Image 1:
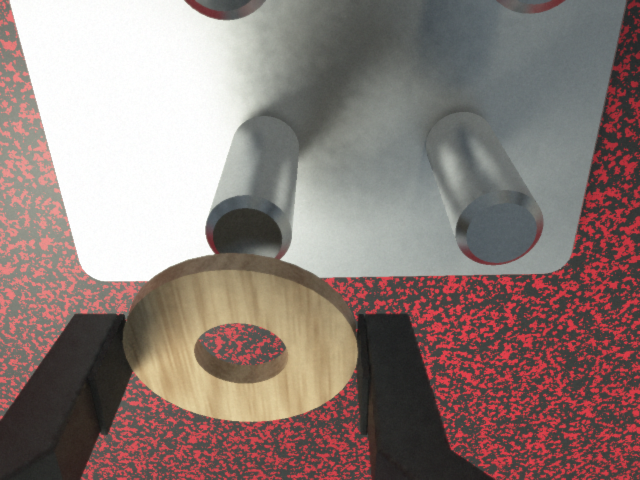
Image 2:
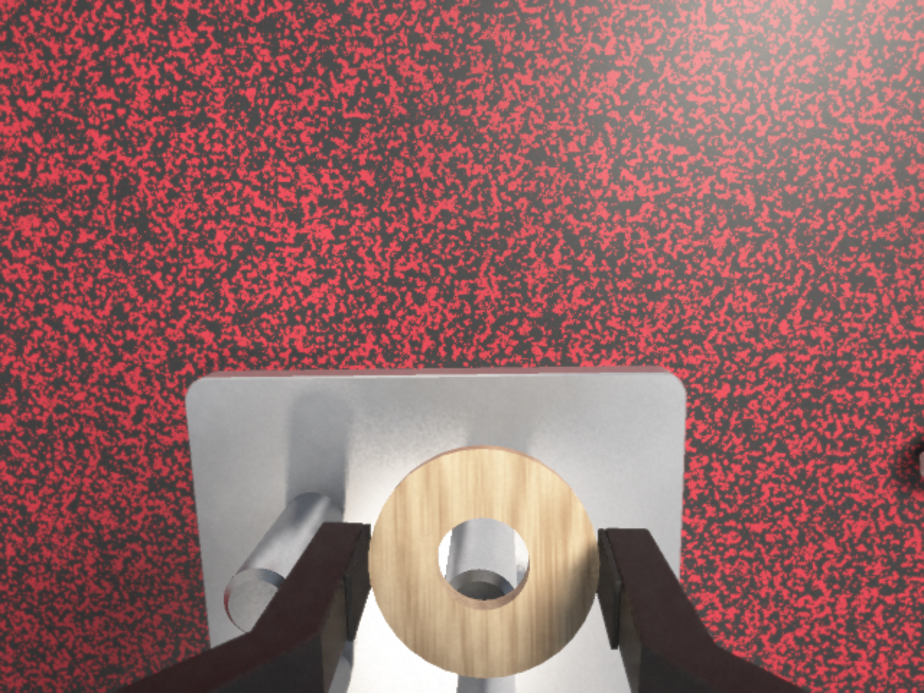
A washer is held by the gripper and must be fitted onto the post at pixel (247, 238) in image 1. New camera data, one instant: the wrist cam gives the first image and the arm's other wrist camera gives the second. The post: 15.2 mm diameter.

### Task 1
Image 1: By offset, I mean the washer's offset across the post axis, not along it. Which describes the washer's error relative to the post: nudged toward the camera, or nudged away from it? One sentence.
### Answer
It's nudged away from the camera.
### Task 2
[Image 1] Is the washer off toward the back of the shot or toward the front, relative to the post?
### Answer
Toward the back
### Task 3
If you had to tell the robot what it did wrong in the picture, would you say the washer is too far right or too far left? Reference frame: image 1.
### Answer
I'd say it's too far right.
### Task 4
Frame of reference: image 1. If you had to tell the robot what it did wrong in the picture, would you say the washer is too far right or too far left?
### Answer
I'd say it's too far right.
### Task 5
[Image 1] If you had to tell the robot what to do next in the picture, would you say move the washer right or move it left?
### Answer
I'd say move it left.
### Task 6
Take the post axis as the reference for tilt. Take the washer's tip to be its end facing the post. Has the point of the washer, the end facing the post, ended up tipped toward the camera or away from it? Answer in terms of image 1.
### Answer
Toward the camera
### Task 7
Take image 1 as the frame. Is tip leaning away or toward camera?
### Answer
toward
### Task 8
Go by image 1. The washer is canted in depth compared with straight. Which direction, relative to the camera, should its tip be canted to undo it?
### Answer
Away from the camera
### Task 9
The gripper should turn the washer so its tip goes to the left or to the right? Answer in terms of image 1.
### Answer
So the tip goes to the right.
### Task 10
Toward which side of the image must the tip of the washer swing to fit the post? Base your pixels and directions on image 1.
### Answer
Right
